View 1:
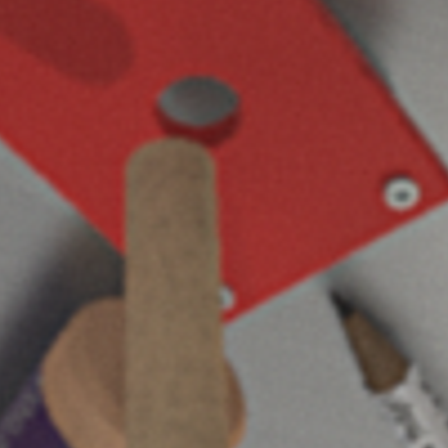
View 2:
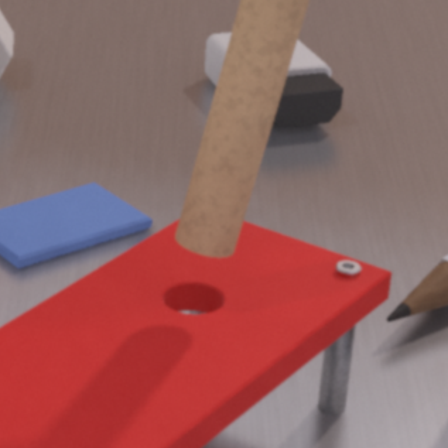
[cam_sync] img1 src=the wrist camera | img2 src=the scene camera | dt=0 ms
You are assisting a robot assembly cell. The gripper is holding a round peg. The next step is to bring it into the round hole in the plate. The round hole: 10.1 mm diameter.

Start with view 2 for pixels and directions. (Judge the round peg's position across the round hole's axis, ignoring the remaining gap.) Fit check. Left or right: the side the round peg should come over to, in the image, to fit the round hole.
Left
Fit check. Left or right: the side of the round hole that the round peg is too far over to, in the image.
Right
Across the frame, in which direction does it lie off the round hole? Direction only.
right
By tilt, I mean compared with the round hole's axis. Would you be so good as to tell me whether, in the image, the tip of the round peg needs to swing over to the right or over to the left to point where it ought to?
It needs to swing 11.7° over to the right.
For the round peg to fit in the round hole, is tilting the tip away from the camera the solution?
Yes
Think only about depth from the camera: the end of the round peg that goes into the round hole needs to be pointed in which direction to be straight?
Away from the camera
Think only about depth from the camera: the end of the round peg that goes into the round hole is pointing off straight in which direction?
Toward the camera
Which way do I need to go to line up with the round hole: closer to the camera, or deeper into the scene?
Deeper into the scene.
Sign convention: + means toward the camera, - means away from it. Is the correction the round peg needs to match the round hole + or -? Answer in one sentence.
The correction is -.
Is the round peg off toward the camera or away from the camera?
toward the camera
